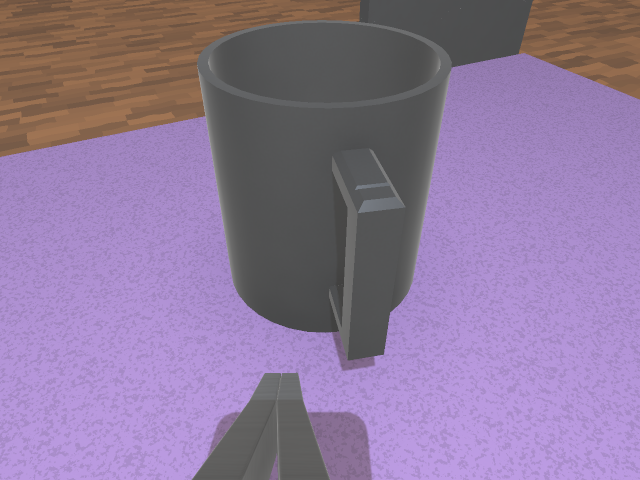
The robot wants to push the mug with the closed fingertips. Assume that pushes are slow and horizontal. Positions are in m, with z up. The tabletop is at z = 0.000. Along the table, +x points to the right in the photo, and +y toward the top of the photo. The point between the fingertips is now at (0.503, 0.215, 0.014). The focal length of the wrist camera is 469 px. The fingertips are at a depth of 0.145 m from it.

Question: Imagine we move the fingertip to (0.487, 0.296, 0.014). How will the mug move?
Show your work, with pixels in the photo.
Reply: The push goes from (281, 397) to (256, 233).
In the photo, it goes mostly up.
The center of mass is at (326, 197). Projected to the push's height, it's at (325, 245).
The push's line passes left of the center of mass.
Pushing up, left of the center of mass, turns it clockwise.
Answer: It slides, and turns clockwise by about 30° (seen from above).

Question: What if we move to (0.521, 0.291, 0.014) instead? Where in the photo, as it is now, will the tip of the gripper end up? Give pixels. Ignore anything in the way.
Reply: (333, 240)

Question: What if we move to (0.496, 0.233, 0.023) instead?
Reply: (260, 333)

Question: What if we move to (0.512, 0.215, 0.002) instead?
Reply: (309, 418)

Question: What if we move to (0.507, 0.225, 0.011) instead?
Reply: (294, 375)

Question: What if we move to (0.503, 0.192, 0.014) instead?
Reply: (276, 473)

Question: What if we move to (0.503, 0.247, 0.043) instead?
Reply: (283, 259)
